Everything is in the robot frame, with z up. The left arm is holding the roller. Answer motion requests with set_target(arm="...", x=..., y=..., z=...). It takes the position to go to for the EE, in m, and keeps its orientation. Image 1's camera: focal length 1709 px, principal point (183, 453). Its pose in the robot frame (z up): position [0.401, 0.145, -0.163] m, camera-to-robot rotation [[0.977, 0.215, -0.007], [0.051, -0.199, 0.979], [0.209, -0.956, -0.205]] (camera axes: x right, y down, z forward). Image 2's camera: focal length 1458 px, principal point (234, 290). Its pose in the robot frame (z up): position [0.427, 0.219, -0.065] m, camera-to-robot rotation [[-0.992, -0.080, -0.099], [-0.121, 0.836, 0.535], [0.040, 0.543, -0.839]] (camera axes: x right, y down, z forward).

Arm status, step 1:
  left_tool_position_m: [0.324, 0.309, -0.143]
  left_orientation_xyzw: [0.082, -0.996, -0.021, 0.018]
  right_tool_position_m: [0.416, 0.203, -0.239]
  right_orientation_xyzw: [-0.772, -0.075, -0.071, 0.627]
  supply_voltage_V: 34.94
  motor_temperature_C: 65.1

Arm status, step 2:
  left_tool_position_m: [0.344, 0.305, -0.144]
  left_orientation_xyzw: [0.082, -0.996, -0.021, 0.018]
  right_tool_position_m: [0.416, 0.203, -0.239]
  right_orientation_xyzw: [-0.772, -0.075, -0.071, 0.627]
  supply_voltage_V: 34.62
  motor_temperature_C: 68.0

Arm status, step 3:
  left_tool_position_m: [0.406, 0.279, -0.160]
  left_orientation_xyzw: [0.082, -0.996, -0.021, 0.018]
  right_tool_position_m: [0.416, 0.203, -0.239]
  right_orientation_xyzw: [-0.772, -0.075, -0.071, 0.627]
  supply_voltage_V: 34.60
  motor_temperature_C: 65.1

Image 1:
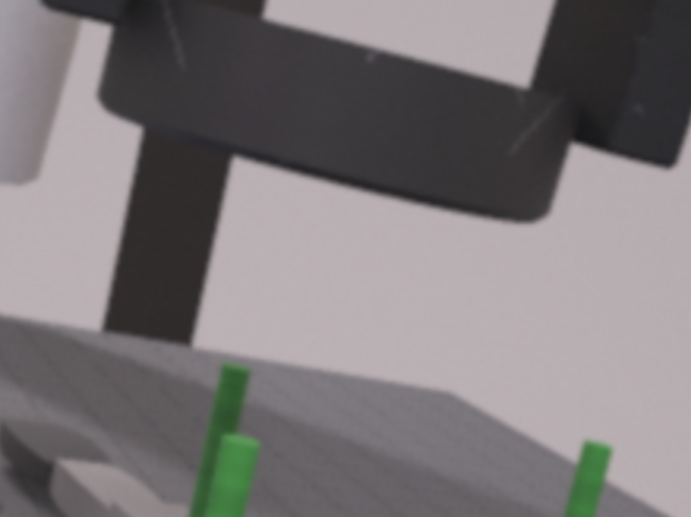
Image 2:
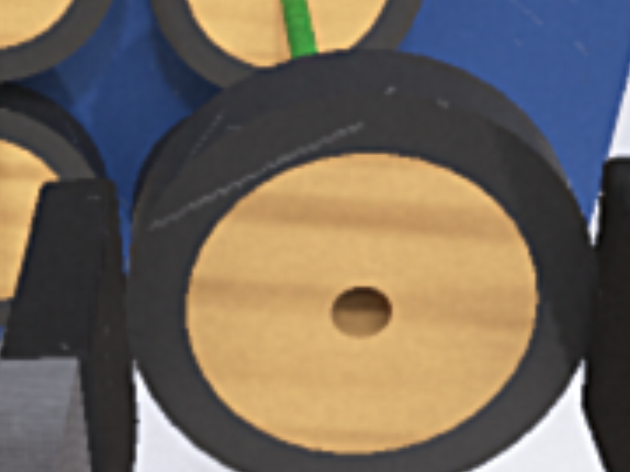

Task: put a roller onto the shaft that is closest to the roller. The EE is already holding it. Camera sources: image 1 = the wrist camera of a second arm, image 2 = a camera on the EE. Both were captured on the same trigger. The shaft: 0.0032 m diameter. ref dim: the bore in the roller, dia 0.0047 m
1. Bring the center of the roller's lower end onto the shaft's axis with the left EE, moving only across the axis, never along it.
set_target(arm="left", x=0.405, y=0.284, z=-0.160)
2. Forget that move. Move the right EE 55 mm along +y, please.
set_target(arm="right", x=0.416, y=0.258, z=-0.239)
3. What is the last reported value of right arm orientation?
[-0.772, -0.075, -0.071, 0.627]
